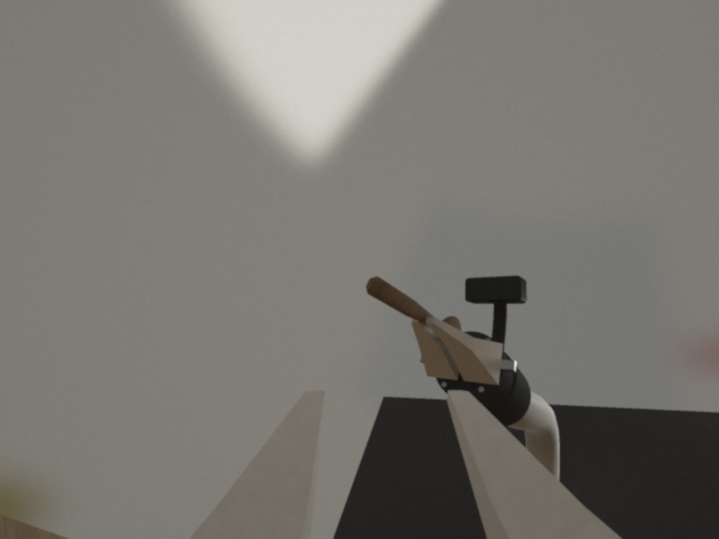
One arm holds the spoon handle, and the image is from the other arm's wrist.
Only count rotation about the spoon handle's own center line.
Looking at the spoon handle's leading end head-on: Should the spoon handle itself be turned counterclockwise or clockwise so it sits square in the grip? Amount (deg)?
counterclockwise, 21.5 degrees

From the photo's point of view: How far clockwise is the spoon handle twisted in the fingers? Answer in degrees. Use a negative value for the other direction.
+21.5

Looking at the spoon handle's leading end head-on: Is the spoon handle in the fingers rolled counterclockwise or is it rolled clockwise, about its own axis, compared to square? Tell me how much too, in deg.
clockwise, 21.5 degrees

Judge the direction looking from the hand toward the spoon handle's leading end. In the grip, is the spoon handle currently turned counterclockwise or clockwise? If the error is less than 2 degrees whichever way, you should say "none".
counterclockwise
